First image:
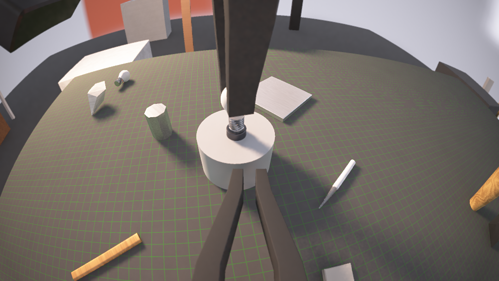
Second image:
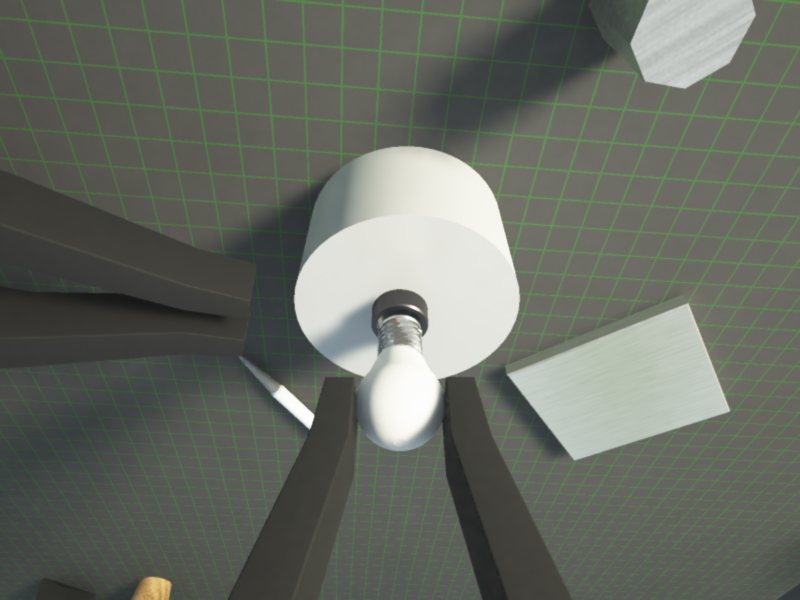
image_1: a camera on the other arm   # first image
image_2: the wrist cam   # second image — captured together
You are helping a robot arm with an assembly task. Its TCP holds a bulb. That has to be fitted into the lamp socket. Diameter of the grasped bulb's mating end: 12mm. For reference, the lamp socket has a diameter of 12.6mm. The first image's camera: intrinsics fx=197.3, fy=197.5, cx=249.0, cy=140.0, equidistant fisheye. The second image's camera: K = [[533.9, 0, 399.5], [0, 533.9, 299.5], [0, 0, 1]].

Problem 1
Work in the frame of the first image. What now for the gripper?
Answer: It's lined up and straight, so guide it straight in.
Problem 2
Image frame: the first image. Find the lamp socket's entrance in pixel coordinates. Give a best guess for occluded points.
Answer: (236, 127)
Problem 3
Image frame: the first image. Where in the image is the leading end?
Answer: (236, 126)
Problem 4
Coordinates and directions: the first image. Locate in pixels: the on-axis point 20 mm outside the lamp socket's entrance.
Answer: (236, 106)
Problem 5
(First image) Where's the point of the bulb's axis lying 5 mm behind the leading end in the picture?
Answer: (236, 121)
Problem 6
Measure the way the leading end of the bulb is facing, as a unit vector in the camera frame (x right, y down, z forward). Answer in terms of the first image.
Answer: [-0.04, 0.69, 0.72]
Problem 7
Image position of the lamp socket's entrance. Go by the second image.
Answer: (399, 326)
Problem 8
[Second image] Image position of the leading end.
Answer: (399, 329)
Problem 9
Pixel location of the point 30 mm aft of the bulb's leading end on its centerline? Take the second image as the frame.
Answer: (400, 420)
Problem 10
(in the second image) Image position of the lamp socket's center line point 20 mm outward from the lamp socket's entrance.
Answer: (399, 382)
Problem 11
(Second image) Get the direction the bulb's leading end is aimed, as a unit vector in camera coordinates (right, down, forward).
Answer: [0.00, -0.66, 0.75]
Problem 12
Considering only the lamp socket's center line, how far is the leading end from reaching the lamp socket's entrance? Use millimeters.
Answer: 1.1 mm
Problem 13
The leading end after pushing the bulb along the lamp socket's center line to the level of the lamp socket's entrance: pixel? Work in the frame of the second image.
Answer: (399, 326)
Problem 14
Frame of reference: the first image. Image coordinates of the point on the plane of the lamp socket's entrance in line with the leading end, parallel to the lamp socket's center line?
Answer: (236, 127)
